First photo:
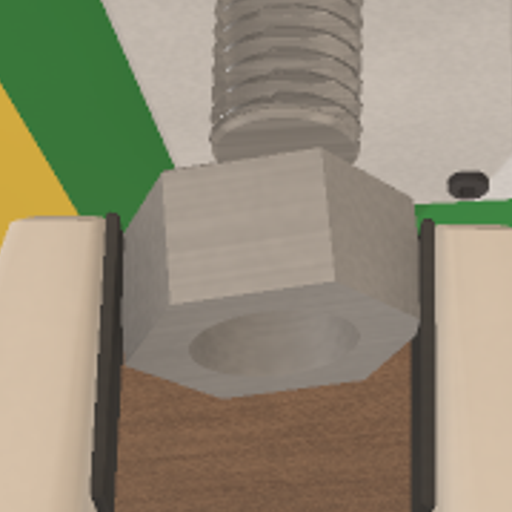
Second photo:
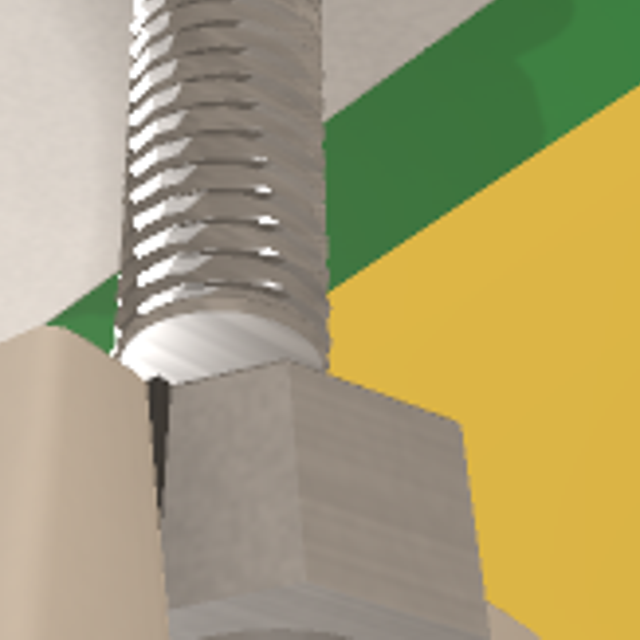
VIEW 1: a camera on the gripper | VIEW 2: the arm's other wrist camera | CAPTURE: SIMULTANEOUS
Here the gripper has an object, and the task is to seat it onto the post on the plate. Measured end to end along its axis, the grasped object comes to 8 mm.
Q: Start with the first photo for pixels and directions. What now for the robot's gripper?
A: Swing the object's back end 6 degrees left, pivoting on its leading end. Move the object 1.3 mm right and 2.7 mm to the far side. Then push it straight on.
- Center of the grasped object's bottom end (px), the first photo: [262, 216]
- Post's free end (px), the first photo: [285, 153]
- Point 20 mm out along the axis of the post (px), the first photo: [278, 449]
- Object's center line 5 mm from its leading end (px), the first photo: [269, 291]
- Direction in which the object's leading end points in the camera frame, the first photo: [-0.07, -0.94, 0.33]
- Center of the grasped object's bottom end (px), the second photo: [247, 464]
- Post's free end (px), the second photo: [221, 370]
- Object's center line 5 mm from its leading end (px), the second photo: [255, 589]
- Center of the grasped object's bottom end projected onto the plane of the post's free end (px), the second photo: [248, 335]
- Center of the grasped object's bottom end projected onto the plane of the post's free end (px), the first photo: [265, 131]
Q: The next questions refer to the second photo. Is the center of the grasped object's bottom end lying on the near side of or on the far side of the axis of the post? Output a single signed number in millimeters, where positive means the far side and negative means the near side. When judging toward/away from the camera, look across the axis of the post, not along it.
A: -2.8
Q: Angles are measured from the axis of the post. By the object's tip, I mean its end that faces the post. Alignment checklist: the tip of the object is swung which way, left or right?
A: left
